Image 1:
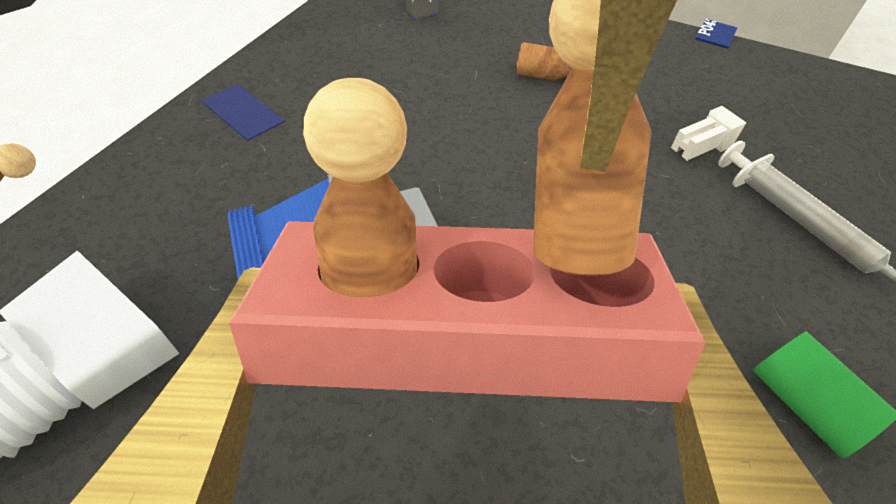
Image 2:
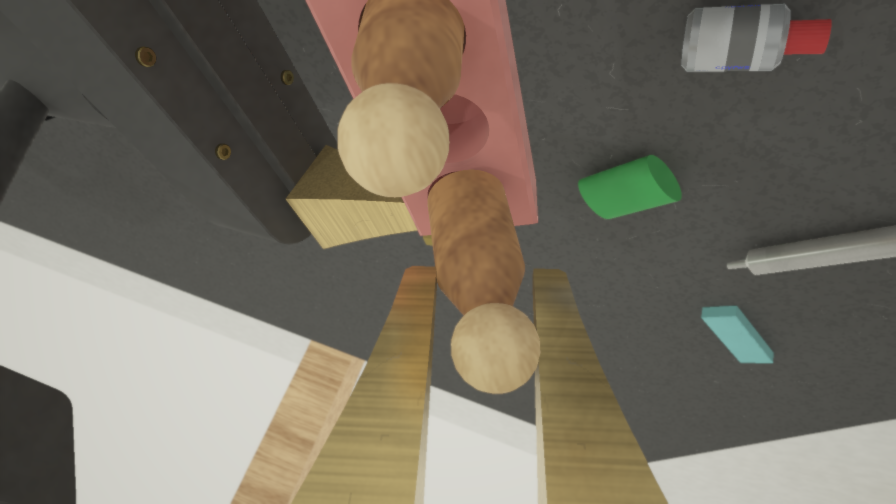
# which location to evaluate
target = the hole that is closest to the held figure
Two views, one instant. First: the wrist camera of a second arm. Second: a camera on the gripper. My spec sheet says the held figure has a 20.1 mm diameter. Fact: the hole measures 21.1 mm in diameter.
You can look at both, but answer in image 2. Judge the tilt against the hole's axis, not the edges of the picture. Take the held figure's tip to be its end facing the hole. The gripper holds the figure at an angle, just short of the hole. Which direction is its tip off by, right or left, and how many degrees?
Left, 10 degrees

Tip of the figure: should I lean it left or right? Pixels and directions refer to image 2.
Right.

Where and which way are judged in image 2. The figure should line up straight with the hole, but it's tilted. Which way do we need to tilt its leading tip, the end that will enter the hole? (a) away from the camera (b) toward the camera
b

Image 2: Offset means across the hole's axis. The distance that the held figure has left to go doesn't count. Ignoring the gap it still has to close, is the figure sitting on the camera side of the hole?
Yes

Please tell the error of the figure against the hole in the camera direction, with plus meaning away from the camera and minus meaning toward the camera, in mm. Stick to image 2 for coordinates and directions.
-4.3 mm

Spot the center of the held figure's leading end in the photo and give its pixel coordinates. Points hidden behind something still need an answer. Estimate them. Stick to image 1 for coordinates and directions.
[582, 254]

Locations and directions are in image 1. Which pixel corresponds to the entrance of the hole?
[601, 273]

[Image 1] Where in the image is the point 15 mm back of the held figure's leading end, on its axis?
[588, 183]

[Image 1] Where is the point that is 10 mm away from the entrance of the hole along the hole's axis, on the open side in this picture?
[610, 232]

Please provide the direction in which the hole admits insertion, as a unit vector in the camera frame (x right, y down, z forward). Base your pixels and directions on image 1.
[-0.01, 0.82, 0.57]

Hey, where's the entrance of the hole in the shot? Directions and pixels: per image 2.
[466, 198]

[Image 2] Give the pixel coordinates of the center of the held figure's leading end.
[466, 198]

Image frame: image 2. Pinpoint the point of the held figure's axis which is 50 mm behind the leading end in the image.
[500, 375]

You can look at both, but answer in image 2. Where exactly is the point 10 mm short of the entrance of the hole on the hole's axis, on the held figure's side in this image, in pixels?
[465, 227]

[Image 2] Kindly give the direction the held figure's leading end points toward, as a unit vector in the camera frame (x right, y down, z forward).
[-0.11, -0.76, 0.64]

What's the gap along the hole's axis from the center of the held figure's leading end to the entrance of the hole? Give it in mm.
3.8 mm

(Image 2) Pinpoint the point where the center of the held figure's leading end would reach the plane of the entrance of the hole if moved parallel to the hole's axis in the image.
[466, 187]

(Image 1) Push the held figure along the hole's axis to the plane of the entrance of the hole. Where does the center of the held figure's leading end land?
[579, 269]

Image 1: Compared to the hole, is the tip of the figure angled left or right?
Right.
